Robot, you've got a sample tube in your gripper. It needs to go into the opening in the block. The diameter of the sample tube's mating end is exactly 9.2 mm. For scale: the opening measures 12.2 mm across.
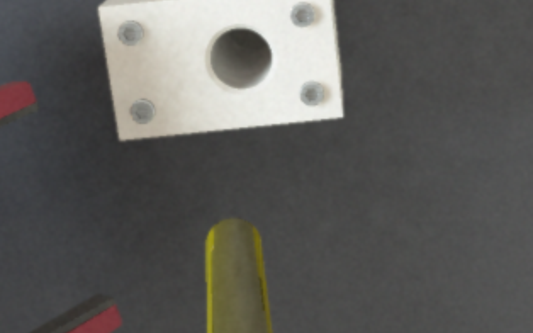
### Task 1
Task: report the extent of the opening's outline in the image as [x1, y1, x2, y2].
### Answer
[209, 28, 272, 90]

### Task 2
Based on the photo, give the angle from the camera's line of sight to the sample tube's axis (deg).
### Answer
23 deg

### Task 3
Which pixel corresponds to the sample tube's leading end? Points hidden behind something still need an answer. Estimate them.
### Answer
[233, 241]

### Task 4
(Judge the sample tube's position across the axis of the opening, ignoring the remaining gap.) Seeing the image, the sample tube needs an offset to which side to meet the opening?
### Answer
The left

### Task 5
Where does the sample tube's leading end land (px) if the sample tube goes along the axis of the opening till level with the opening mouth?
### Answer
[248, 172]

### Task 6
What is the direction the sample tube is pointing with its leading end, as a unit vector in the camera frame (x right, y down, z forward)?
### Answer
[-0.10, -0.30, 0.95]

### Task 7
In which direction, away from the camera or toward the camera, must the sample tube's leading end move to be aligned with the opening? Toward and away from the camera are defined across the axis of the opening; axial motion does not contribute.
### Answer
toward

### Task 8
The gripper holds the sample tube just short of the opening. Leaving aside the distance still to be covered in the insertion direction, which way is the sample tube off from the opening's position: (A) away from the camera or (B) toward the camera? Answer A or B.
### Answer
A

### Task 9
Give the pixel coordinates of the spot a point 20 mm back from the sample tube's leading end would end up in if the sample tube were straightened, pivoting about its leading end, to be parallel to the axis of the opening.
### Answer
[223, 289]

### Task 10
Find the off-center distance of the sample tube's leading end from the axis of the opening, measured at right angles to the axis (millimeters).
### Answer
23 mm
